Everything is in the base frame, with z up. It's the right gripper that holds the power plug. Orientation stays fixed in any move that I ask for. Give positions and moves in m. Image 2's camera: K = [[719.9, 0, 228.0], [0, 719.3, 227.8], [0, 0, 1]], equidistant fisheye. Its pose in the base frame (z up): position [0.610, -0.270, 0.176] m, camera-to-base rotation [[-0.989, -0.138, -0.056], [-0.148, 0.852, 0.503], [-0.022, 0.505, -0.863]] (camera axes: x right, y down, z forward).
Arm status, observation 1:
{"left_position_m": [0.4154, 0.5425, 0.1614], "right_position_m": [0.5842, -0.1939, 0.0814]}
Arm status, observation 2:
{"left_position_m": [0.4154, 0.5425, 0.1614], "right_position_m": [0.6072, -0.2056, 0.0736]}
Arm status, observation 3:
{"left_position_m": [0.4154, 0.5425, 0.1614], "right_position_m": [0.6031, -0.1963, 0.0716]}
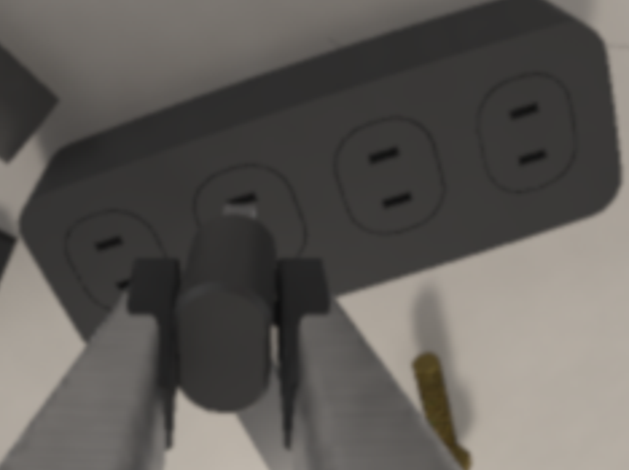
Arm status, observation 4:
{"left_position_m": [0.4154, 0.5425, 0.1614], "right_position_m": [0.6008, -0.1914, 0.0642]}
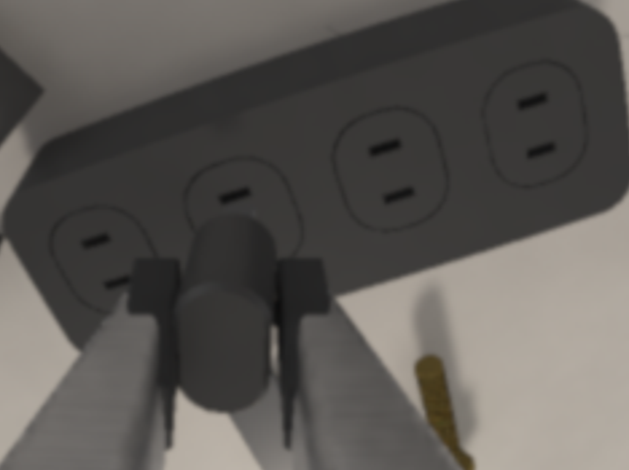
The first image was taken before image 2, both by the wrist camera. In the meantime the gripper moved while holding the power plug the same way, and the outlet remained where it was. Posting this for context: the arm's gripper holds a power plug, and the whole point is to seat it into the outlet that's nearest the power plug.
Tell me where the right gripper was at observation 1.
[0.5842, -0.1939, 0.0814]
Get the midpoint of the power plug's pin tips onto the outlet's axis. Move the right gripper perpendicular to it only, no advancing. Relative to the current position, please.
[-0.0013, 0.0024, 0.0000]
